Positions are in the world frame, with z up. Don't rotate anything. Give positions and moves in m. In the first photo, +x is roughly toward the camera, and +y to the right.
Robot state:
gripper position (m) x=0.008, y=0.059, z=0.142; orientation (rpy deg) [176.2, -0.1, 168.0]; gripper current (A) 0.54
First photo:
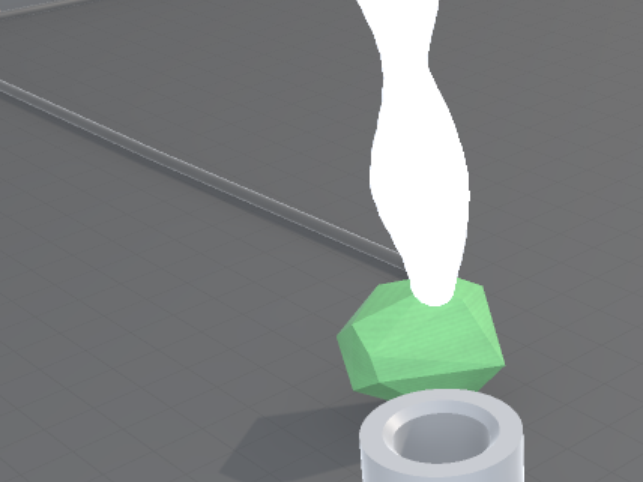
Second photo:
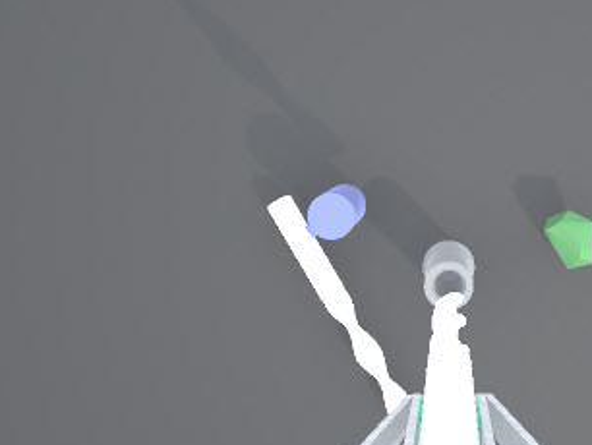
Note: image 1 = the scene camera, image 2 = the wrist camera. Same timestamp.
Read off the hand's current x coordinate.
0.008 m

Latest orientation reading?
[176.2, -0.1, 168.0]

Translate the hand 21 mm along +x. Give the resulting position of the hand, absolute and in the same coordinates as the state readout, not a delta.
x=0.029, y=0.059, z=0.142
